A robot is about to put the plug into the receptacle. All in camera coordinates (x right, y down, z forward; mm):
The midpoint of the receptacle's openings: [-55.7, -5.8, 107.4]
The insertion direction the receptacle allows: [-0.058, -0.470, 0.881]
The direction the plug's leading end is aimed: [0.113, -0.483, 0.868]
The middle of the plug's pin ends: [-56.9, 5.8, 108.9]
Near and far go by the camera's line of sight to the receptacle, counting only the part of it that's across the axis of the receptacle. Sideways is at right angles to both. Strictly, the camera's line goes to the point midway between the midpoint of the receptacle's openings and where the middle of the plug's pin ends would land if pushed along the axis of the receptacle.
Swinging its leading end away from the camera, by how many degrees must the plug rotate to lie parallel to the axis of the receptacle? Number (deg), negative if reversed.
8
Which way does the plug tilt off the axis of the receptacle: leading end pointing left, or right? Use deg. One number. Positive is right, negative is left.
6
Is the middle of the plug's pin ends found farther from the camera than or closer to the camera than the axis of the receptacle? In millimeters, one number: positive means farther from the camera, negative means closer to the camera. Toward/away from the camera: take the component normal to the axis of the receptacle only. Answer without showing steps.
8.8
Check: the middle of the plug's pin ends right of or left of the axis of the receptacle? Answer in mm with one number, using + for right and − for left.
6.7
